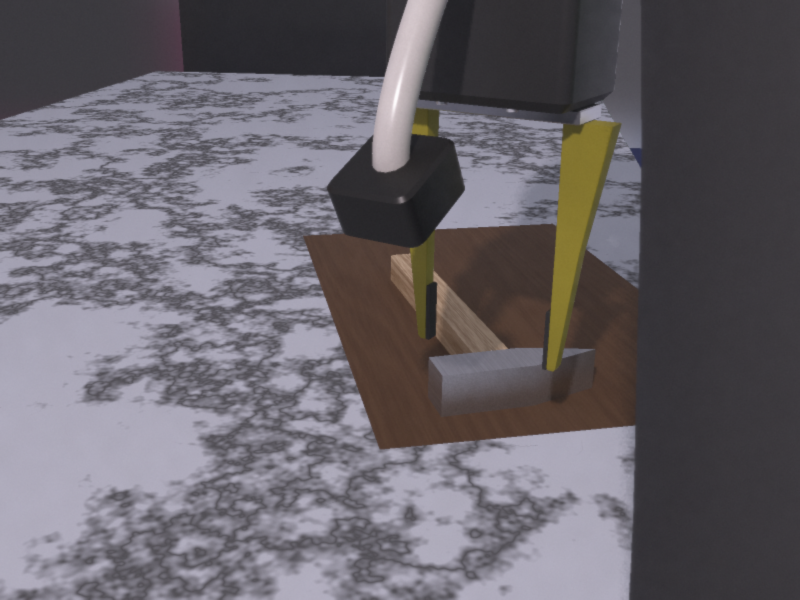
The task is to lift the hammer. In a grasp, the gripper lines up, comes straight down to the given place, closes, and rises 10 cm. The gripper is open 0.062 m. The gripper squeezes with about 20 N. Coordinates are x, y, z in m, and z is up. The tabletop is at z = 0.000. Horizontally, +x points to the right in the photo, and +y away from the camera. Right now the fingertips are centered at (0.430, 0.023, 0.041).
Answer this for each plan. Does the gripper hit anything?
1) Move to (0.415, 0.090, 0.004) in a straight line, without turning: Yes.
